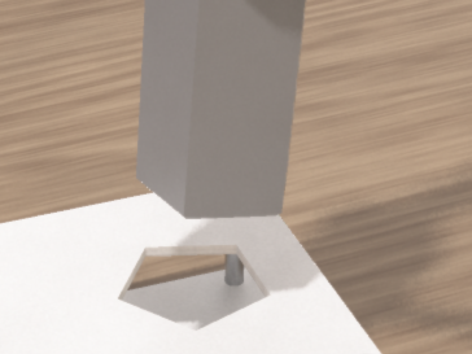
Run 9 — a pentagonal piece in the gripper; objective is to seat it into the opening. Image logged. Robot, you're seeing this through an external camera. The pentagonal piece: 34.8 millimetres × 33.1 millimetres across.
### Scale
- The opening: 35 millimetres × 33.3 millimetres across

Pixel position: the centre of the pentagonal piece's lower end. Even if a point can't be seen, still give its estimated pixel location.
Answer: (217,190)
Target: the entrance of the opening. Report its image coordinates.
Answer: (193,282)
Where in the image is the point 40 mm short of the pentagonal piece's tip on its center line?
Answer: (232,12)
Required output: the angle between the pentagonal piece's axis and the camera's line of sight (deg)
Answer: 65°
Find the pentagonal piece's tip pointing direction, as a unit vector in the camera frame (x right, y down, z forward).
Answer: [-0.03, 0.82, 0.57]
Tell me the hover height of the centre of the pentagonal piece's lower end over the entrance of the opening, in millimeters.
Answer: 23.4 mm
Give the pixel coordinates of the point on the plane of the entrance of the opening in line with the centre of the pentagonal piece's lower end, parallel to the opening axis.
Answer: (216,277)
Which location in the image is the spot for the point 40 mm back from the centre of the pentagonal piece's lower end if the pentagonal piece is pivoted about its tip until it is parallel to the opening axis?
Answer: (220,22)
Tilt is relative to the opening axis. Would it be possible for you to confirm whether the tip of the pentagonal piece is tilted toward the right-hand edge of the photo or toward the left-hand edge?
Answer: It is tilted toward the left-hand edge.
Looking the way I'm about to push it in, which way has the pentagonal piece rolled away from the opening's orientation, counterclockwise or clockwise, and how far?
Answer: Clockwise, 26°.
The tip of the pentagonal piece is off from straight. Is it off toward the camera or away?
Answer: toward
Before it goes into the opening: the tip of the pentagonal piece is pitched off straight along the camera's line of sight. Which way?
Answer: Toward the lens
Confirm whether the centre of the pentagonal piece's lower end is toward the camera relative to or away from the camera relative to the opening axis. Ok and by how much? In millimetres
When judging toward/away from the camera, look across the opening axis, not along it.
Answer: Away, 2.0 mm
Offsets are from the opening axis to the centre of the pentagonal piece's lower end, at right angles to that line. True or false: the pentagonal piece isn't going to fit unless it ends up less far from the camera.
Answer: True
